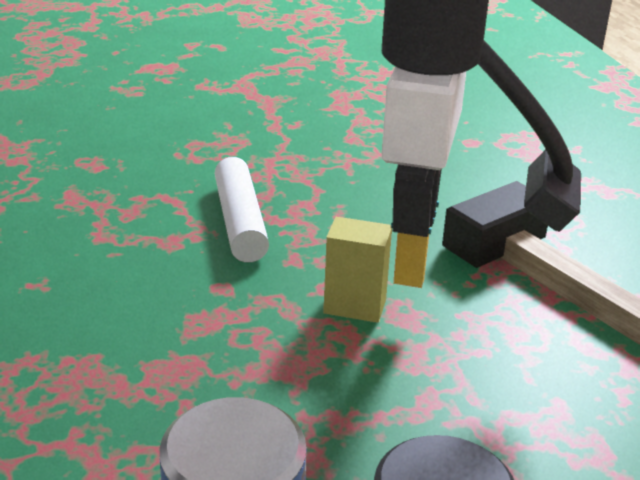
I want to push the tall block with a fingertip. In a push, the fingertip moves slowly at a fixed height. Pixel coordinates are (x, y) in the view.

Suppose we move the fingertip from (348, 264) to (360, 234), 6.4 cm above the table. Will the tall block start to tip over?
Yes.
